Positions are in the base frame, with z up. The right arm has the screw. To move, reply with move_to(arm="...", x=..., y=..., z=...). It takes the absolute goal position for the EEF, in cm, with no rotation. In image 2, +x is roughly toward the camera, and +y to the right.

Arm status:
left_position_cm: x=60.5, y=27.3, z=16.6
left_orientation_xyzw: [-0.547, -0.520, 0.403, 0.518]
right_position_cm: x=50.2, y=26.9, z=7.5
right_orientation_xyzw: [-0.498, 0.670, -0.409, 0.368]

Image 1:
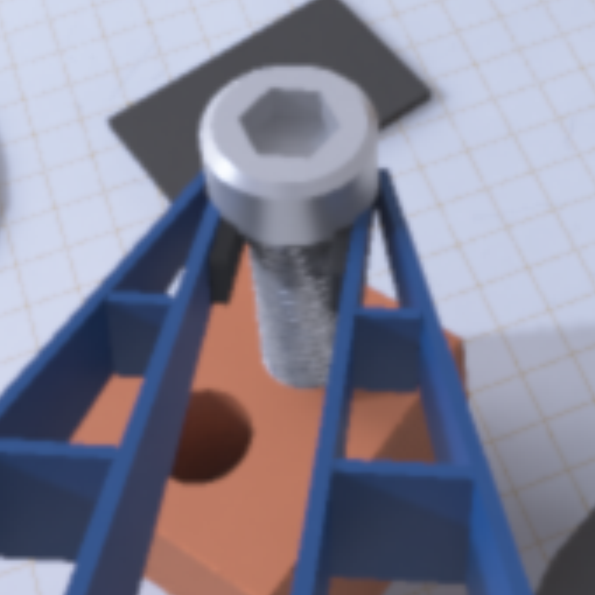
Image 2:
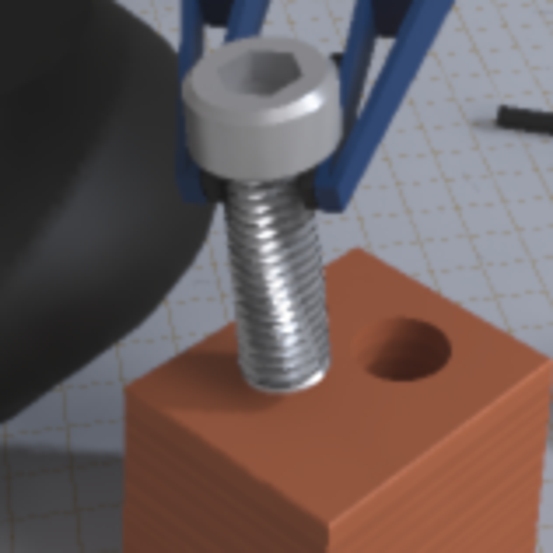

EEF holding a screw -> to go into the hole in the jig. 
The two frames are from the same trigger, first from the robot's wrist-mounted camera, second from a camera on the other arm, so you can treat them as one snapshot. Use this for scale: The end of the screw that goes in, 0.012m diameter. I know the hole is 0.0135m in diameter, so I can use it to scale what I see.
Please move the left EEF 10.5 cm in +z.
move_to(arm="left", x=60.5, y=27.3, z=27.1)

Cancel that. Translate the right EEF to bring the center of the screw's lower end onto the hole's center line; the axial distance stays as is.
move_to(arm="right", x=49.5, y=28.4, z=7.5)
